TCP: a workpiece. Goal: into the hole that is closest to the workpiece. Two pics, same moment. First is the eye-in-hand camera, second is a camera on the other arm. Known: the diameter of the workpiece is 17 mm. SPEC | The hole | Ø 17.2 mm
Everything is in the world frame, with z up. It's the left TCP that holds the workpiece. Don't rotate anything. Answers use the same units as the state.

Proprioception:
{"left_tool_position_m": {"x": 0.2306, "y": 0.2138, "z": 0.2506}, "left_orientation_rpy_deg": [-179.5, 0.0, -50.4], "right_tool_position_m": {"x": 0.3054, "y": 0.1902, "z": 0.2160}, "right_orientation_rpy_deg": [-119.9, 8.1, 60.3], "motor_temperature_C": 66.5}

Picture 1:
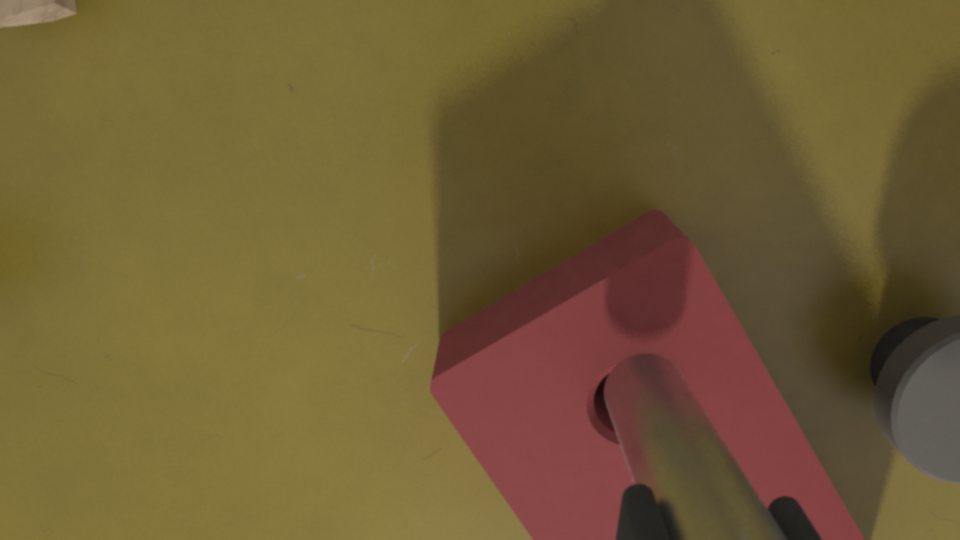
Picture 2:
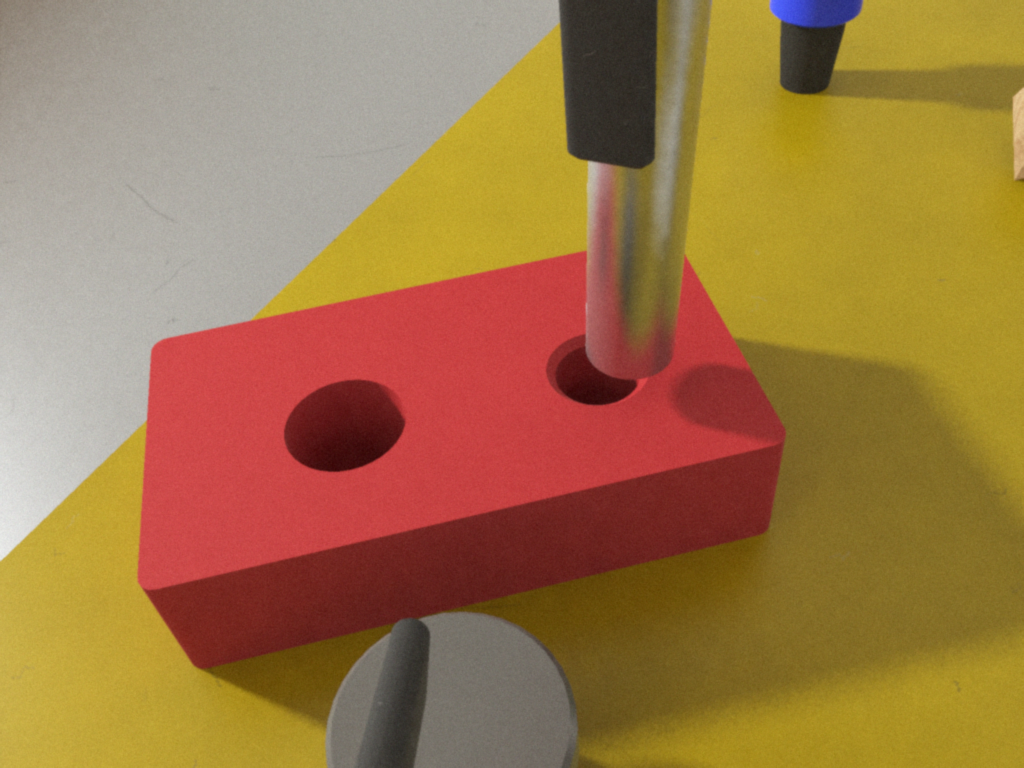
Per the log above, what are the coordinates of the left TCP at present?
{"x": 0.2306, "y": 0.2138, "z": 0.2506}
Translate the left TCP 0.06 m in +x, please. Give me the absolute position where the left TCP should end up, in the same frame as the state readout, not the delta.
{"x": 0.2906, "y": 0.2138, "z": 0.2506}
